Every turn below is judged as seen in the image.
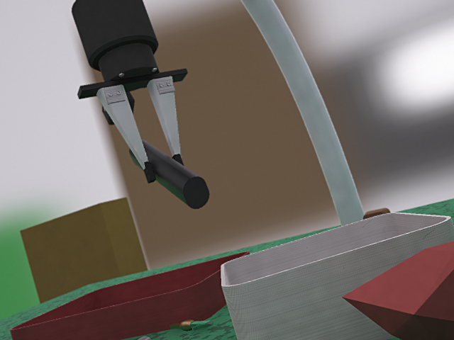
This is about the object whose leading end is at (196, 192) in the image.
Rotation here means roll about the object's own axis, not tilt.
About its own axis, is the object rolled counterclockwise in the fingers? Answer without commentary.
yes
